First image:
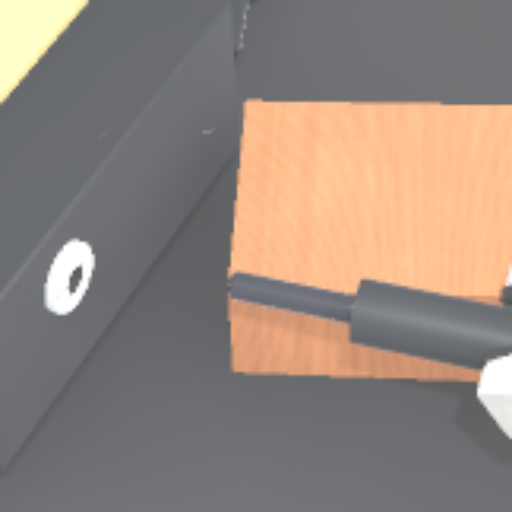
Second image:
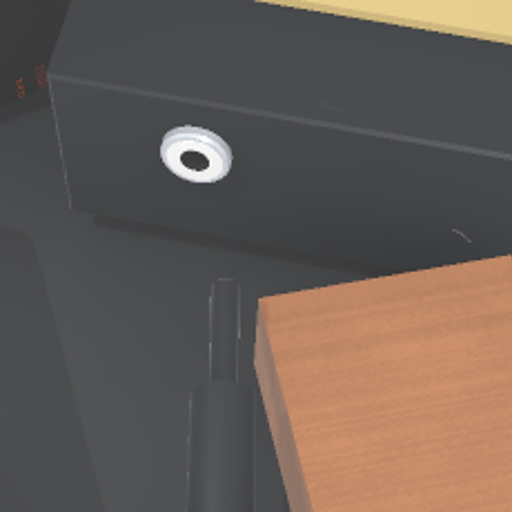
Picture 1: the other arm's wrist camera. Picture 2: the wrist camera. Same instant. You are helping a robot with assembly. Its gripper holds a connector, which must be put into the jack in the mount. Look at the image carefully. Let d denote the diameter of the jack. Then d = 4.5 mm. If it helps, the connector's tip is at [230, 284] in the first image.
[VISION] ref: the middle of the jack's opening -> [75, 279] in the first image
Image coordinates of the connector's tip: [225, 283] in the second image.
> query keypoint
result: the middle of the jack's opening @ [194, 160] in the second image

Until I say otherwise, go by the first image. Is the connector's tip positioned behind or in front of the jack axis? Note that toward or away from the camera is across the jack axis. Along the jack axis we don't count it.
Behind

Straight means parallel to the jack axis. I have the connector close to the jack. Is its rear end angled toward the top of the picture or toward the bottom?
Top

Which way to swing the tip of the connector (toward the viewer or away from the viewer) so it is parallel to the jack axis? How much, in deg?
7 degrees away

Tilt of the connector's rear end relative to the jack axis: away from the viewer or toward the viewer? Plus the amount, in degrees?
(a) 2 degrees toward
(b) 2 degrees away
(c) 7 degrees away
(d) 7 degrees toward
c
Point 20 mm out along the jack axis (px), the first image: [200, 328]
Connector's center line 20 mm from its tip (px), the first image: [371, 313]
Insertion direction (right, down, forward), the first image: [-0.86, -0.30, 0.40]
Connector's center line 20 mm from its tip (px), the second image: [222, 409]
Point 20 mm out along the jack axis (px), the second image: [164, 272]
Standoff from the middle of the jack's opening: 20.1 mm
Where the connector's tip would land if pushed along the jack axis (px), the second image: [252, 170]
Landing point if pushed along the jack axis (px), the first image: [106, 237]
